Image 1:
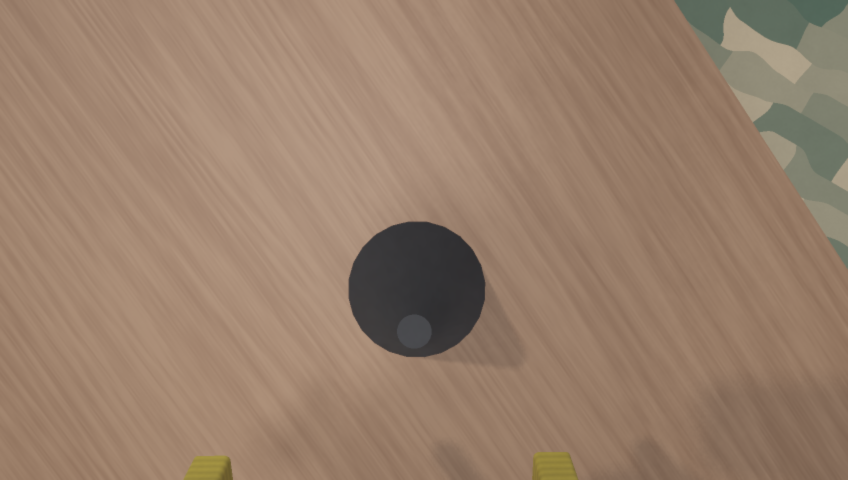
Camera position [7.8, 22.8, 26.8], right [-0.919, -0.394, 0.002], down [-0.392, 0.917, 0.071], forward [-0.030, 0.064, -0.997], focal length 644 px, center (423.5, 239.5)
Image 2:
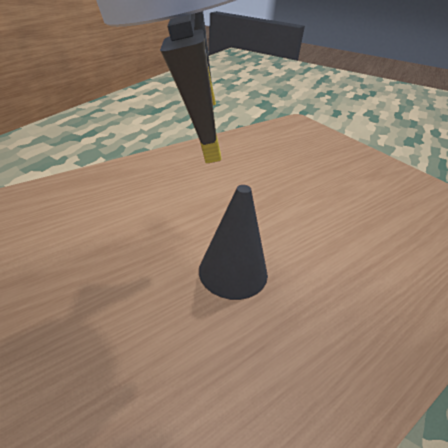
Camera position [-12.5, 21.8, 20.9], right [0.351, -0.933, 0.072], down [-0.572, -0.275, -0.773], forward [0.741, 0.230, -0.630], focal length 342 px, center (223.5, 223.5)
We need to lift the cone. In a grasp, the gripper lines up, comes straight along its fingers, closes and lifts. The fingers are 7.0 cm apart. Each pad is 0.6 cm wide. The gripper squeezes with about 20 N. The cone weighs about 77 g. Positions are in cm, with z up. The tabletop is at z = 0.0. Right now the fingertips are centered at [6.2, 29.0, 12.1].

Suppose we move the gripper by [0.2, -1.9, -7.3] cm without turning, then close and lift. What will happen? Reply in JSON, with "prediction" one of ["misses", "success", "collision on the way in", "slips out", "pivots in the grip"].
{"prediction": "success"}
